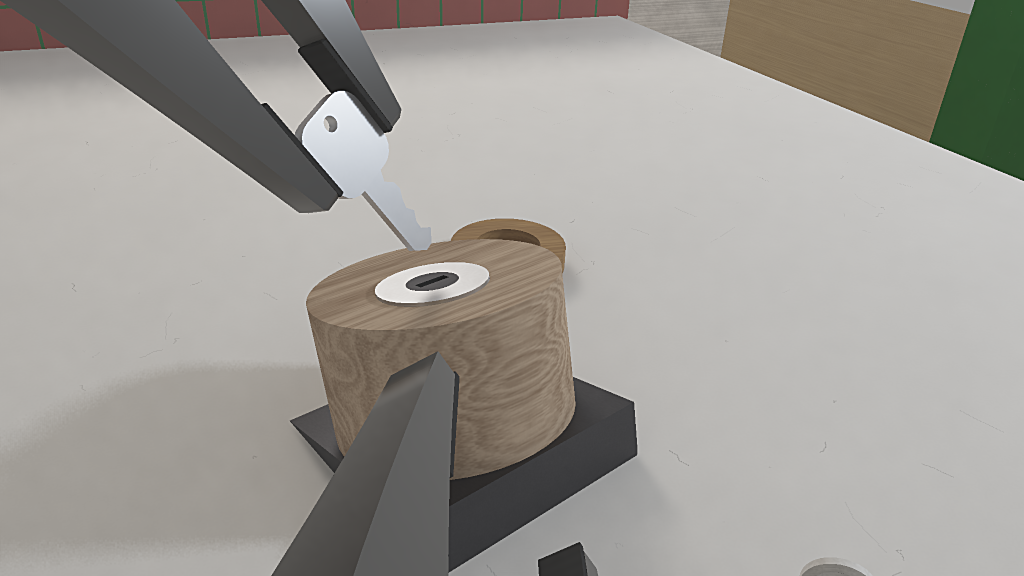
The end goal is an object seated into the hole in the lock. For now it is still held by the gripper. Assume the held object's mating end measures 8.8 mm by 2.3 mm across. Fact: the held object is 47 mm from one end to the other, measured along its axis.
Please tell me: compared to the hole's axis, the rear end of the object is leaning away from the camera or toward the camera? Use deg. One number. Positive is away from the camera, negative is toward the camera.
-15.9
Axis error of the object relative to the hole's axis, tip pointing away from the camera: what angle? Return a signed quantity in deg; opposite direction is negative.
+15.9
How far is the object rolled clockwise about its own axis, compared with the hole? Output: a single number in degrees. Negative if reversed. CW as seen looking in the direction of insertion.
-14.8
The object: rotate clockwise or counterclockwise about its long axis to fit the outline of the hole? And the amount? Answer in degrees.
clockwise, 14.8°
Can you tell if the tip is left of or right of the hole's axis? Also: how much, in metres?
0.0000 m
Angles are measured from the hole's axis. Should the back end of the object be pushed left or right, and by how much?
Right, 26.3°
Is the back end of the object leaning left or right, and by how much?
Left, 26.3°
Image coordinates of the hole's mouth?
[432, 281]
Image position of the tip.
[426, 246]
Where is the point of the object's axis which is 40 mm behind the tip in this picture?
[332, 132]
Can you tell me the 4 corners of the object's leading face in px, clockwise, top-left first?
[425, 243], [431, 242], [427, 249], [421, 250]
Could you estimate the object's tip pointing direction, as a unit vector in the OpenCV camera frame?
[0.50, 0.65, 0.57]
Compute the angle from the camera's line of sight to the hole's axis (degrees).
71.4°
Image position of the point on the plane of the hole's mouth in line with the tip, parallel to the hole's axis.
[432, 281]
